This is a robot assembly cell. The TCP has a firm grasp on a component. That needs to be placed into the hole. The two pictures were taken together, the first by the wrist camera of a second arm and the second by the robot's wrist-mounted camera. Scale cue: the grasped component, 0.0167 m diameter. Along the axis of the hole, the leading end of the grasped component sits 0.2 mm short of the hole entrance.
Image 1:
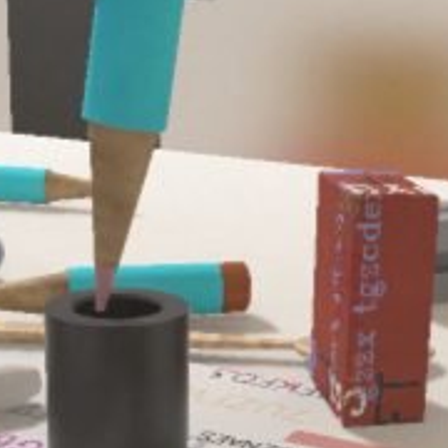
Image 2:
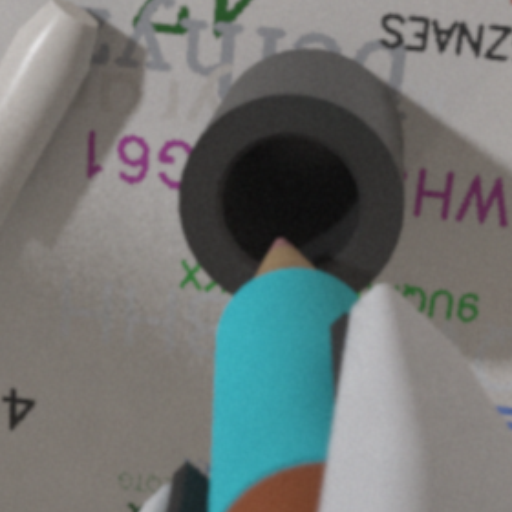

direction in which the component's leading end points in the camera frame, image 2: [-0.05, -0.34, 0.94]
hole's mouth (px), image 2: [290, 207]

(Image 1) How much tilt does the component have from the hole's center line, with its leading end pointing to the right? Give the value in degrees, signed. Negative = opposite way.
-7.5

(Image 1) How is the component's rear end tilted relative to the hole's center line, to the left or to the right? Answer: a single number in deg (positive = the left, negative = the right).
-7.5
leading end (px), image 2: [281, 244]
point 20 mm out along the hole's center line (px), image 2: [277, 255]
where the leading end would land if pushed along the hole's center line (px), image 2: [281, 244]
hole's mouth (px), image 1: [118, 305]
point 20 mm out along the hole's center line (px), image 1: [117, 214]
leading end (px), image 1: [100, 310]
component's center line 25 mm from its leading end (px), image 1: [115, 194]

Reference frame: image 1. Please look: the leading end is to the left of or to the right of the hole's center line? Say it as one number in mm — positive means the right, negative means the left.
-3.6
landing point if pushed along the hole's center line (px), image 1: [100, 311]

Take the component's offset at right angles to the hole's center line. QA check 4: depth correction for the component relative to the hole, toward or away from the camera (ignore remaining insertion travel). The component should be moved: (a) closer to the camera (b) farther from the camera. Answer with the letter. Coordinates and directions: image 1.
b
